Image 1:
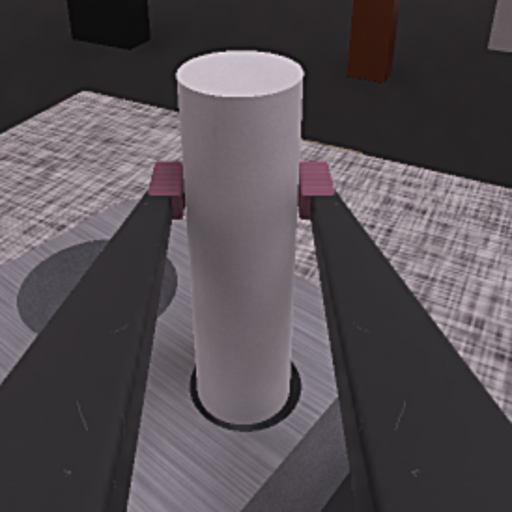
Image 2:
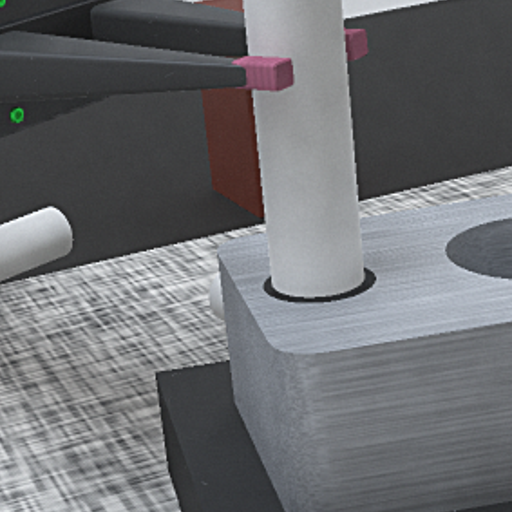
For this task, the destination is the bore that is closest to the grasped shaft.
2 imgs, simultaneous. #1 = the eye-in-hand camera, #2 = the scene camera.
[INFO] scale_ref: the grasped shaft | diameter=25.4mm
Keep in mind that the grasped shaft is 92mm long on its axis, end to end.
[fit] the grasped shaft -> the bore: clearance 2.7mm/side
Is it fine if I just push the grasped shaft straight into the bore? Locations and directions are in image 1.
Yes. It's lined up and straight, so slide it straight in.

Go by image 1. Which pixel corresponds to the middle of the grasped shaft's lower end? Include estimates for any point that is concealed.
[243, 384]

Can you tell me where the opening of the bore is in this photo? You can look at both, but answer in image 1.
[245, 383]

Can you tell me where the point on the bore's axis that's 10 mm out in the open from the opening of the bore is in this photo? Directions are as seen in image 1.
[245, 357]

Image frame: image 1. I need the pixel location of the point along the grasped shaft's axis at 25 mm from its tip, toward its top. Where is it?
[242, 317]

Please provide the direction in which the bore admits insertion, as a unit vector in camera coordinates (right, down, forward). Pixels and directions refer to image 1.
[0.00, 0.87, 0.50]

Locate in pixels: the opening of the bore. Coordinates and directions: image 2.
[319, 282]

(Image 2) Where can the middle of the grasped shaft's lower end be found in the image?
[317, 280]

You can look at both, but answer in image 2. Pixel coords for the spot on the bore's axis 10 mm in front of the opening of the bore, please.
[315, 247]

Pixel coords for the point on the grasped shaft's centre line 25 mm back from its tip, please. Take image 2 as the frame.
[310, 194]

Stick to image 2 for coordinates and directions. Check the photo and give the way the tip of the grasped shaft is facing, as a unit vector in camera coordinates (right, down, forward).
[0.13, 0.95, 0.28]

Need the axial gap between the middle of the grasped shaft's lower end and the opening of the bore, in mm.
0

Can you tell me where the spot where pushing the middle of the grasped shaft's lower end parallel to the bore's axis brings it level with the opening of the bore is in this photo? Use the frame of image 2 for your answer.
[318, 280]

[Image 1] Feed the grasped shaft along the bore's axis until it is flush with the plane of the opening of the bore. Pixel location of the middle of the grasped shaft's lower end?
[243, 385]
